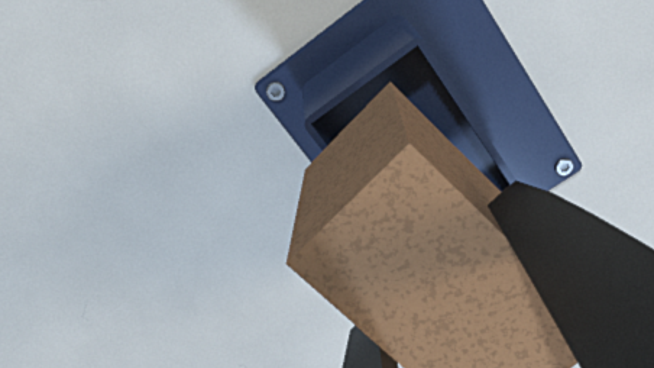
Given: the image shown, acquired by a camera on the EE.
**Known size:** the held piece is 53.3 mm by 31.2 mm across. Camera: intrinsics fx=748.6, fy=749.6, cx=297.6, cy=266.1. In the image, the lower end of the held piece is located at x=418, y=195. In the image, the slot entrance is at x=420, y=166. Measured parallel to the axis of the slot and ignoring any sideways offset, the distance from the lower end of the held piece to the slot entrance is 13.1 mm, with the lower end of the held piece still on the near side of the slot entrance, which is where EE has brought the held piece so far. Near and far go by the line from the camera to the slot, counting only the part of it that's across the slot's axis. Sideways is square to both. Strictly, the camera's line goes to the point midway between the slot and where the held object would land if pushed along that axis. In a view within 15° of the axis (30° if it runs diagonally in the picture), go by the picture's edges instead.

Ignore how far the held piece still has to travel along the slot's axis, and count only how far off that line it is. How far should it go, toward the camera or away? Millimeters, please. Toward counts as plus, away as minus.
+2 mm
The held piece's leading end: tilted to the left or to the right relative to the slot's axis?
right
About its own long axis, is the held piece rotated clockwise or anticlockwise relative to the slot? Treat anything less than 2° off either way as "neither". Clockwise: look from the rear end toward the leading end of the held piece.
anticlockwise
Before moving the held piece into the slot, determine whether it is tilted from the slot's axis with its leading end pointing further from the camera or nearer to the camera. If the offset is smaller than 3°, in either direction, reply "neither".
further
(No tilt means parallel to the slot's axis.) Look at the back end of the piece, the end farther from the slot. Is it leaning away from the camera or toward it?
Toward it
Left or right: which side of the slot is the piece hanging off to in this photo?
left
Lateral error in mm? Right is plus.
-4 mm
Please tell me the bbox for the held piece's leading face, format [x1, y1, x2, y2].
[305, 81, 531, 297]
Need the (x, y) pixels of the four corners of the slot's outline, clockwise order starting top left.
x=310, y=123, x=417, y=45, x=524, y=206, x=423, y=270
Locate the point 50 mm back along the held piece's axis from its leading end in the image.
x=439, y=269
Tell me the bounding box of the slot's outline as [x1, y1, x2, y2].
[310, 45, 524, 270]
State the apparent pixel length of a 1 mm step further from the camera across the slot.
3.3
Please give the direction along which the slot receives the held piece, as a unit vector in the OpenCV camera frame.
[-0.01, -0.46, 0.89]
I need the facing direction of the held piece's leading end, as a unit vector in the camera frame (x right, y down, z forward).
[0.06, -0.39, 0.92]
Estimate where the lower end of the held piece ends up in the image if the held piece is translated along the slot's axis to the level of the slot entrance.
x=411, y=178
